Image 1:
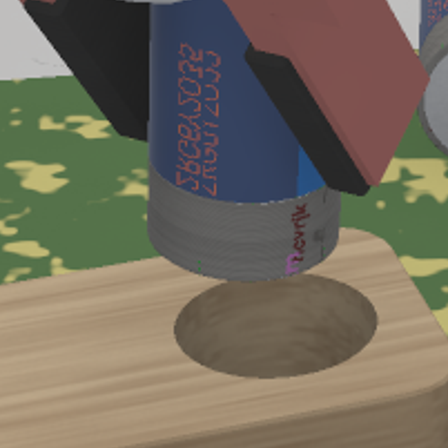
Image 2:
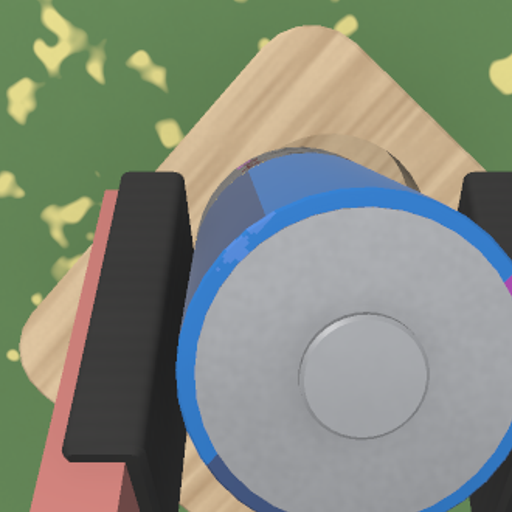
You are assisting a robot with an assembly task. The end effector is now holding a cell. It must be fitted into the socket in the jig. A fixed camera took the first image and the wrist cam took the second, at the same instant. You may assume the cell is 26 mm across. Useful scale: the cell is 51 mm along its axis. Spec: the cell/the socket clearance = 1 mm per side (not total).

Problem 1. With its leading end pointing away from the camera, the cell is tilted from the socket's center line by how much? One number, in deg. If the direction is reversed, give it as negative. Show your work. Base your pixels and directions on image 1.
If it were straight, the cell would be seen about 61° from end-on
It's seen about 59° from end-on
Its rear end leans 61 - 59 = 2° towards the camera, so its leading end points away from the camera
Answer: +2
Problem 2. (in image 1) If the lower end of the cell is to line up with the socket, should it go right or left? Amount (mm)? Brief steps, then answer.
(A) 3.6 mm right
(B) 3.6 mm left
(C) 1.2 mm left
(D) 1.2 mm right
Leading end at (243, 232), socket at (275, 323)
Gap along the axis ≈ 13.1 mm
Pushed straight in, it lands at (248, 315)
Its miss has a component of 26.3 px left
Scale that way ≈ 7.28 px/mm
Offset = 26.3 / 7.28 = 3.6 mm
Answer: A
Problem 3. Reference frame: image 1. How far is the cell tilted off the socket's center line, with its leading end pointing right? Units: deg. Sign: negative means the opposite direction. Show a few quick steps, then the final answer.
Leading end at (243, 232)
20 mm back along its center line: (247, 102)
If it were straight, that would be at (234, 100)
The difference has a component of 13.4 px right
At about 7.59 px/mm, that's 13.4 / 7.59 = 1.8 mm
Its rear end leans asin(1.8 / 20) = 5° that way, so its leading end points left
Answer: -5
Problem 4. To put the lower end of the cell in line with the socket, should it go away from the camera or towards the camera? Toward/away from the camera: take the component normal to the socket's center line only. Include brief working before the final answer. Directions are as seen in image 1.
Leading end at (243, 232), socket at (275, 323)
Gap along the axis ≈ 13.1 mm
Pushed straight in, it lands at (248, 315)
Its miss has a component of 10.2 px away from the camera
Scale that way ≈ 3.75 px/mm
Offset = 10.2 / 3.75 = 2.7 mm
Answer: Towards
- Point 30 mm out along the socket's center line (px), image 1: (263, 129)
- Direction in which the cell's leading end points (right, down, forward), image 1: [-0.03, 0.85, 0.53]
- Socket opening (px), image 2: (330, 233)
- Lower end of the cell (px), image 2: (298, 250)
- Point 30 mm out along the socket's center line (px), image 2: (339, 282)
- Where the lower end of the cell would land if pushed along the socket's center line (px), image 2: (298, 232)
